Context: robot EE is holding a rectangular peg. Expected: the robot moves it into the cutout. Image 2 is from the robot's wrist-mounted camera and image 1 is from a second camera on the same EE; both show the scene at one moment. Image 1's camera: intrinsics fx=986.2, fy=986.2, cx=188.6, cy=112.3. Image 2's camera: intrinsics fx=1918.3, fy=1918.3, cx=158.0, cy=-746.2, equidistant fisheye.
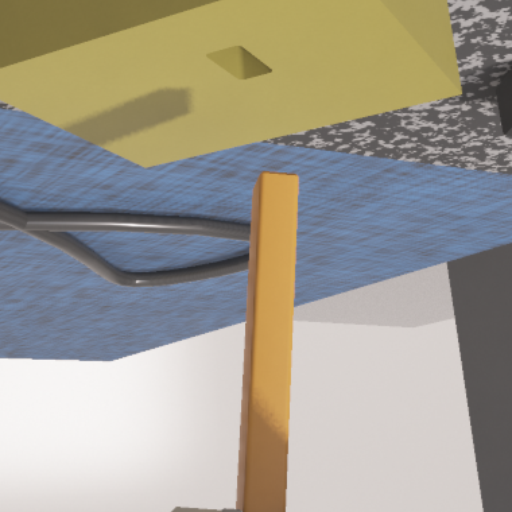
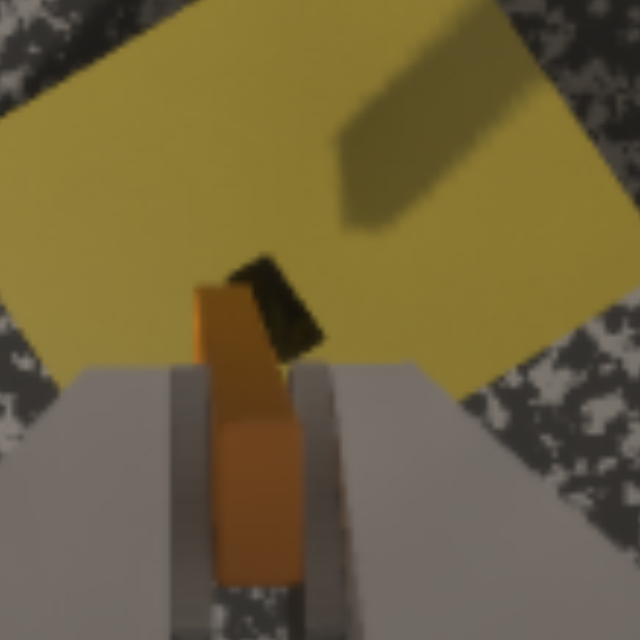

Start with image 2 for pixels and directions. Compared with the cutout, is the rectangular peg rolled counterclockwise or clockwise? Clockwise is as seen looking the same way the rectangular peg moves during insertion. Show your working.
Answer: Across its tip, its midline runs from (194, 339) to (251, 338)
Matched to the cutout, that would run from (198, 353) to (246, 324)
So it's rolled about 32° clockwise
Answer: Clockwise

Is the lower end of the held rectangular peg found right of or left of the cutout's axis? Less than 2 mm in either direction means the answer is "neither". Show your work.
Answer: Tip at (222, 339), cutout at (274, 310)
Gap along the axis ≈ 16.4 mm
Pushed straight in, it lands at (237, 301)
Its miss has a component of 37.2 px left
Scale that way ≈ 10.55 px/mm
Offset = 37.2 / 10.55 = 3.5 mm
Answer: Left

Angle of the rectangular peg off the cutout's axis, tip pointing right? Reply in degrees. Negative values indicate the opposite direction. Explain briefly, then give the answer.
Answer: Tip at (222, 339)
50 mm back along its center line: (248, 460)
If it were straight, that would be at (152, 511)
The difference has a component of 95.2 px right
At about 16.22 px/mm, that's 95.2 / 16.22 = 5.9 mm
Its back end leans asin(5.9 / 50) = 7° that way, so its tip points left
Answer: -7

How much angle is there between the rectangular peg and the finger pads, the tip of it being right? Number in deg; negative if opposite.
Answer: 0

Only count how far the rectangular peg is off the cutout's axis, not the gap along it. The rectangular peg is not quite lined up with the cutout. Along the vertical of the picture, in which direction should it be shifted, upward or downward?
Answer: Downward

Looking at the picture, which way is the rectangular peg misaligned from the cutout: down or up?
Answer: Up

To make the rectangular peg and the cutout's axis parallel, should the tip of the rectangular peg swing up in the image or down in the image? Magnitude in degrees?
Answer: Up, 4 deg

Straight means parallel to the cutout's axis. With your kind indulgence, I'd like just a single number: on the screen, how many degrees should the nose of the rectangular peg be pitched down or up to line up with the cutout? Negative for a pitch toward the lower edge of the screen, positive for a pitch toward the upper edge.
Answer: +4°

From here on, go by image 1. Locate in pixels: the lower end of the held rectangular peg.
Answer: (275, 181)

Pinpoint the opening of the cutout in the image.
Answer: (239, 63)

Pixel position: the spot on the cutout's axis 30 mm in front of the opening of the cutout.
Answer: (256, 284)

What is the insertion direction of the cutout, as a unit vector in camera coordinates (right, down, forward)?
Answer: [-0.05, -0.93, 0.36]

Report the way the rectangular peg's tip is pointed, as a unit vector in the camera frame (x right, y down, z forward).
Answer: [0.07, -0.95, 0.30]

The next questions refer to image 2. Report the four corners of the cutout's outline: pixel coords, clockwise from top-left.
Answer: (221, 279), (268, 251), (328, 340), (280, 367)

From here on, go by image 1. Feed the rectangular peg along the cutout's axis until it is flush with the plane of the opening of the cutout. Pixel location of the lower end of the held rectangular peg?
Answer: (265, 65)

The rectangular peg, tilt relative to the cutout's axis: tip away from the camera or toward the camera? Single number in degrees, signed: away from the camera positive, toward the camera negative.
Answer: -3

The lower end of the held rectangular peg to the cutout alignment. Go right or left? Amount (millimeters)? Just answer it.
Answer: Left, 3.4 mm

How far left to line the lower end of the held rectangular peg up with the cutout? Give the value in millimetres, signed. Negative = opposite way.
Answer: 3.4
